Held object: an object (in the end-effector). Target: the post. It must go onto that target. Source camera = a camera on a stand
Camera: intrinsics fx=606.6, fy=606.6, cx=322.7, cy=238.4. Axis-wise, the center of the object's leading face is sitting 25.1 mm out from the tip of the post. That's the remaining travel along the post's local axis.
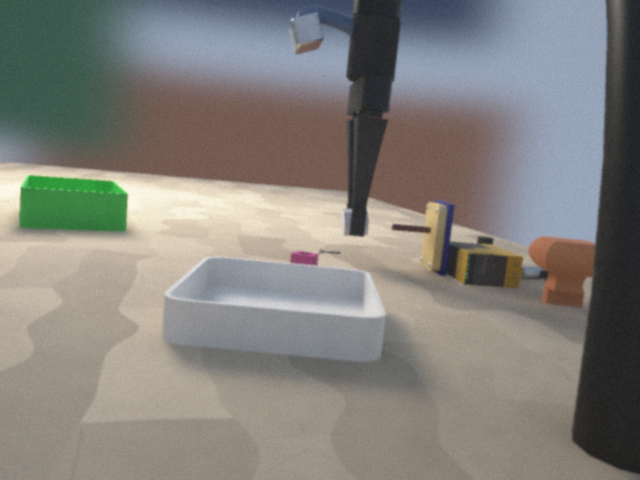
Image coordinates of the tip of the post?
(392,226)
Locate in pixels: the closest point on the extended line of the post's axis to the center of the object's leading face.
(366,224)
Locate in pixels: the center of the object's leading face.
(366,222)
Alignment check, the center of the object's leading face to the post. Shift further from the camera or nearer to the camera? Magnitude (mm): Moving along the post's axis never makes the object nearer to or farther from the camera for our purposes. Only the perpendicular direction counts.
Unclear from this view: probably between 9.0 mm nearer and 9.0 mm further. A closer look or another angle would help.
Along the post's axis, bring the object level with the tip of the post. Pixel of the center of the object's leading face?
(392,224)
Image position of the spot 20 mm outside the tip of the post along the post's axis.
(371,225)
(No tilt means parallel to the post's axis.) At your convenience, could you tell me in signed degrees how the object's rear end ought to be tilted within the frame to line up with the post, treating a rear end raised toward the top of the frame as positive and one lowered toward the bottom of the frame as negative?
+6°
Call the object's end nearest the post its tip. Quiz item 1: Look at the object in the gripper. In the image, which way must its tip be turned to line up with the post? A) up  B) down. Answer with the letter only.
B
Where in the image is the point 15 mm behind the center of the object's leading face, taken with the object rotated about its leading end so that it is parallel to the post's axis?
(350,220)
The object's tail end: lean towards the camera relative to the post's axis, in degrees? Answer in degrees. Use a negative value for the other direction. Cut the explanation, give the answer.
0
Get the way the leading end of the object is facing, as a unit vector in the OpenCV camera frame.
[0.99, -0.02, 0.10]
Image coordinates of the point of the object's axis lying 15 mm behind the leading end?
(350,222)
